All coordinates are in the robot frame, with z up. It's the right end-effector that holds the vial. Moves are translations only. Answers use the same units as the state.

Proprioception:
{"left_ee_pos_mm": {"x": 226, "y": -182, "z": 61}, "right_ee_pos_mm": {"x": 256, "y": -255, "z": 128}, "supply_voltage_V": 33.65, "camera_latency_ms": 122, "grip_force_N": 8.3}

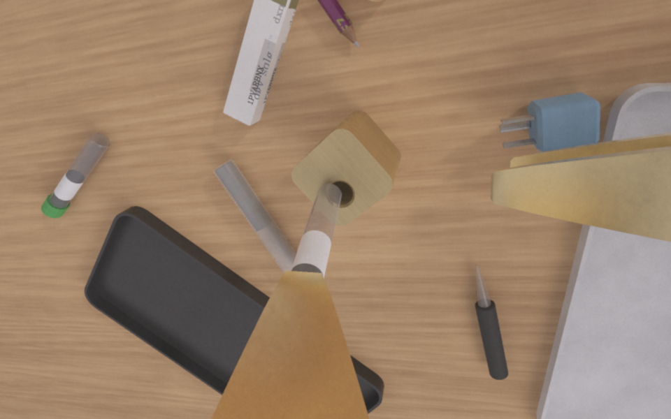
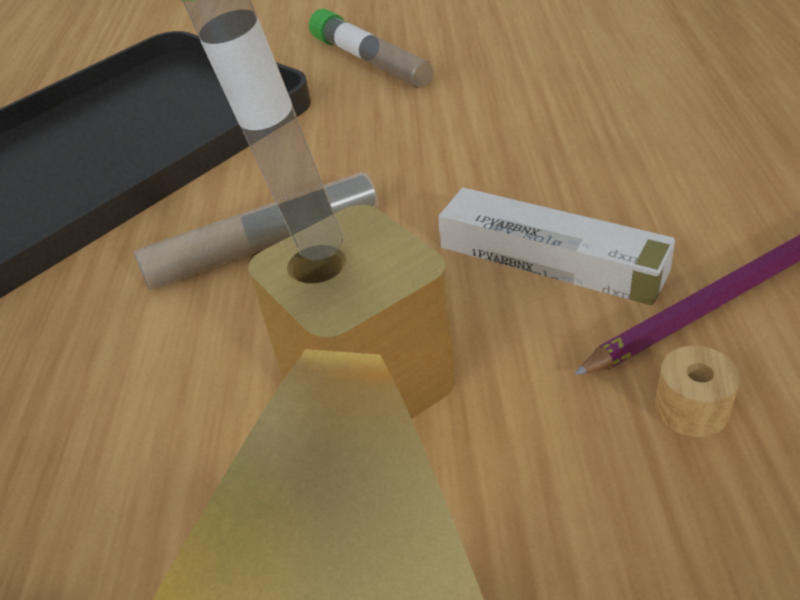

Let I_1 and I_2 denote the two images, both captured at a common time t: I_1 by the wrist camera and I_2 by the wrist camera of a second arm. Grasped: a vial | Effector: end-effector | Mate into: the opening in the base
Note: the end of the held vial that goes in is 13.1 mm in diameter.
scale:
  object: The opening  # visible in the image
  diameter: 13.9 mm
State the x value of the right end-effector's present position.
256
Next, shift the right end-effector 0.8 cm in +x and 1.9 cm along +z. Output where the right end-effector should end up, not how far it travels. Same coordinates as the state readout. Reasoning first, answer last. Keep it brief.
Now at {"x": 256, "y": -255, "z": 128}
Move by {"x": 8, "y": 0, "z": 19}
x: 256 + 8 = 264
y: -255 + 0 = -255
z: 128 + 19 = 147
So: {"x": 264, "y": -255, "z": 147}
